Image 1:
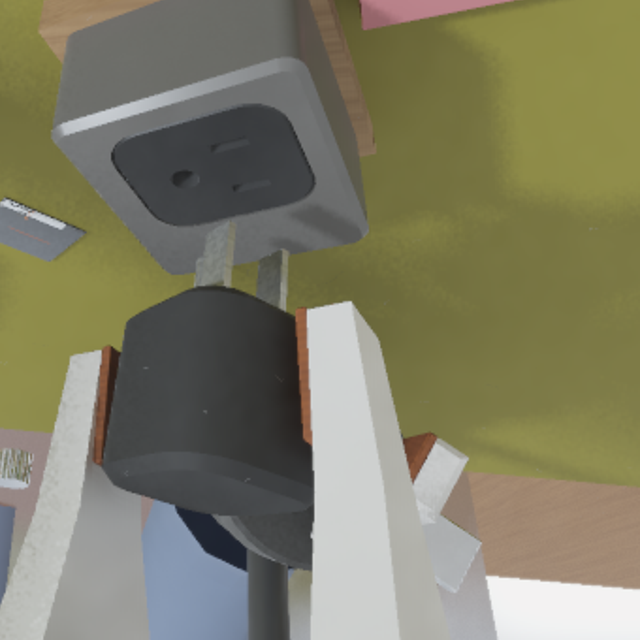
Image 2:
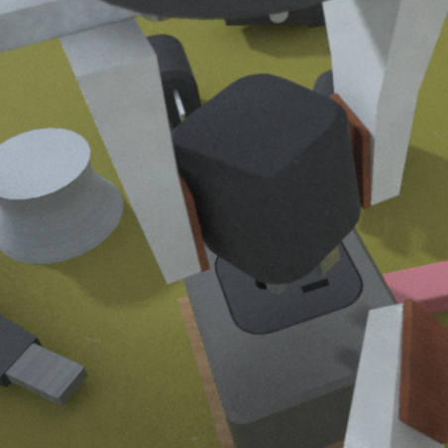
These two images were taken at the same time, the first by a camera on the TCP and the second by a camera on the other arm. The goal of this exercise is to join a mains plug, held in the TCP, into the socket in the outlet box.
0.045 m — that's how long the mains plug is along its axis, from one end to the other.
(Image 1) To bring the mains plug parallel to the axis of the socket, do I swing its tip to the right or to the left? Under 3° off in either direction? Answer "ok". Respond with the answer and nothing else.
left
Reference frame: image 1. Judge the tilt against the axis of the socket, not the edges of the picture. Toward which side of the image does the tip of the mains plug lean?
Right
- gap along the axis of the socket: 11.8 mm
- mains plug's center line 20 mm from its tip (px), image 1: (220, 348)
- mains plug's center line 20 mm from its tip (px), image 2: (279, 212)
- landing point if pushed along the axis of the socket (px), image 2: (298, 300)
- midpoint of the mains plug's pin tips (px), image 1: (229, 250)
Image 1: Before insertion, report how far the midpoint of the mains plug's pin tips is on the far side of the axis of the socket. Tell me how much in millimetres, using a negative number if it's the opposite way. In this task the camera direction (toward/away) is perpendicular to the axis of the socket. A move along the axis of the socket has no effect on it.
8.6
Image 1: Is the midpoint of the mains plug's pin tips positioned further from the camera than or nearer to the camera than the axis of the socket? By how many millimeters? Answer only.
8.6 mm further
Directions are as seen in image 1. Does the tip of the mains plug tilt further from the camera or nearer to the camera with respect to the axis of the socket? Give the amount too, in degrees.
2° nearer
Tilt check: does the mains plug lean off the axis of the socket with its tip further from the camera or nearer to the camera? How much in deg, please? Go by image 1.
2° nearer
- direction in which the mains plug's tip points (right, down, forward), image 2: [0.10, 0.67, 0.73]
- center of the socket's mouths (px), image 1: (214, 172)
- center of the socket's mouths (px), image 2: (287, 273)
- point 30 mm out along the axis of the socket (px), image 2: (276, 188)
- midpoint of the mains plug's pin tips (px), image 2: (294, 269)
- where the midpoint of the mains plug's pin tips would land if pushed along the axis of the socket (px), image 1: (228, 199)
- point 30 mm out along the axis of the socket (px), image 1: (213, 315)
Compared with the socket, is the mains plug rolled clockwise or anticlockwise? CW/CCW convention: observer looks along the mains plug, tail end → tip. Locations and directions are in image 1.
anticlockwise
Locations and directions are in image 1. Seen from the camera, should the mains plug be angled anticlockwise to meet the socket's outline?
No
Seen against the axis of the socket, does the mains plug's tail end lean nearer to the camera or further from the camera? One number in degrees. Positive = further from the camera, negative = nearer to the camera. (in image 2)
-1
